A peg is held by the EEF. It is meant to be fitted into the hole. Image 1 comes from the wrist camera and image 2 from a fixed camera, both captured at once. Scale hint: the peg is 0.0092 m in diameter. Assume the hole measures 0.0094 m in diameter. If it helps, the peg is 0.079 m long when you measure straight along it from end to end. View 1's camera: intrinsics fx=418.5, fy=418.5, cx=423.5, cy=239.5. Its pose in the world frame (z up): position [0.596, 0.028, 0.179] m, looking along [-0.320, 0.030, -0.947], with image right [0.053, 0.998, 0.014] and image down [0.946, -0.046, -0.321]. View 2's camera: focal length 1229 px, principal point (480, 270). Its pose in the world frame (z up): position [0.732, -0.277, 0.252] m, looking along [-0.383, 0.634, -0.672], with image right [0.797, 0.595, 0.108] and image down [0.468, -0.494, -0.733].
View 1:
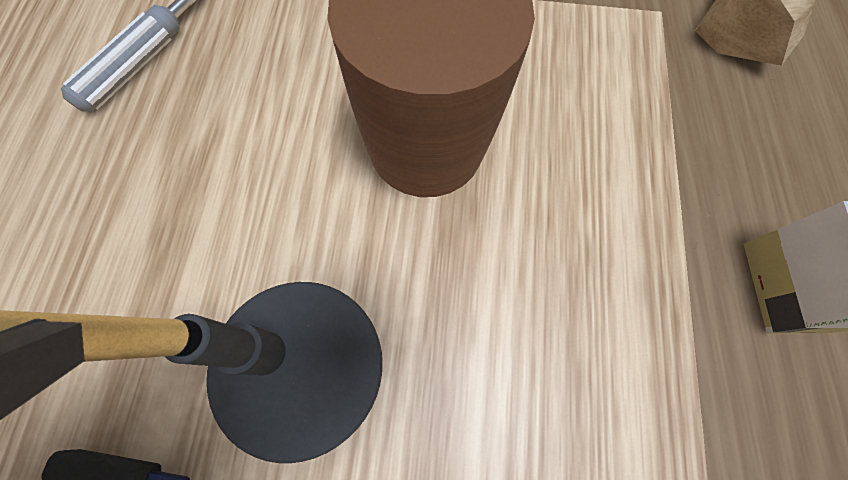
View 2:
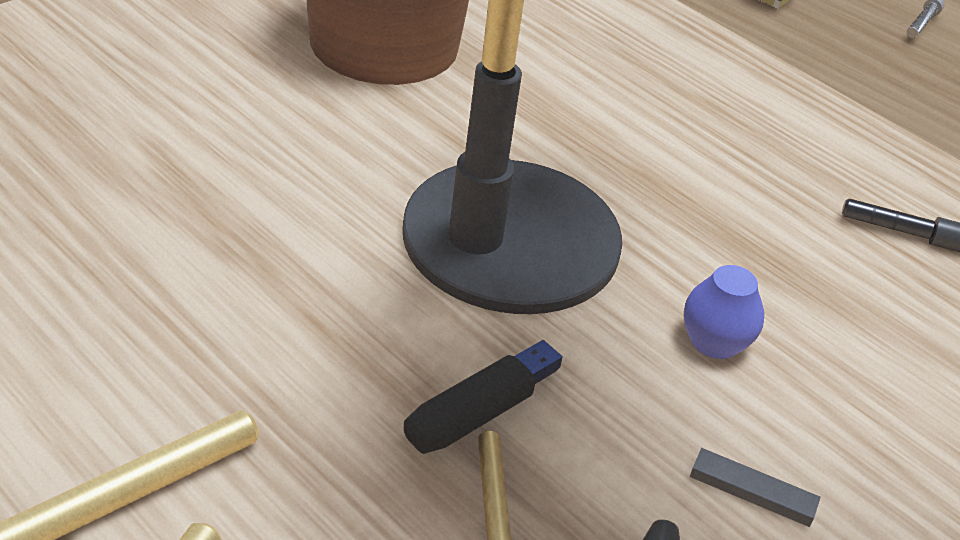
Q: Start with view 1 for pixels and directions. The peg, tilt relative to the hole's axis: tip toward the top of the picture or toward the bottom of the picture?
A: up

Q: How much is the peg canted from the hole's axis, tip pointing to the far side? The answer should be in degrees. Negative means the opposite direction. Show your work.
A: If it were straight, the peg would be seen about 30° from end-on
It's seen about 38° from end-on
Its back end leans 38 - 30 = 8° to the far side, so its tip points to the near side
Answer: -8

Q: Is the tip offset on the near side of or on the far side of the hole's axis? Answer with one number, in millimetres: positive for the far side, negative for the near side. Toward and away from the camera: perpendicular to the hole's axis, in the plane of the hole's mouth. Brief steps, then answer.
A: View 1: tip at (175, 337), hole at (184, 338)
View 2: tip at (498, 64), hole at (498, 70)
Let g be the gap along the axis, d the offset away from view 1's camera, and s the offset downward in view 1
s ≈ 0.2 mm
In view 1 it looks 1.9 mm out along the axis: 0.48 g + 0.88 d = 1.9
In view 2 it looks 1.6 mm out along the axis: 0.84 g - 0.39 d - 0.38 s = 1.6
Solving: g = 2.4 mm, d = 0.9 mm
Answer: 0.9
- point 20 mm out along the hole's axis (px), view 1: (135, 328)
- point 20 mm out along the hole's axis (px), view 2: (507, 6)
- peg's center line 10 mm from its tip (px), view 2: (501, 36)
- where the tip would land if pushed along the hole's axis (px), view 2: (496, 71)
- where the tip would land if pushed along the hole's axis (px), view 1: (180, 338)
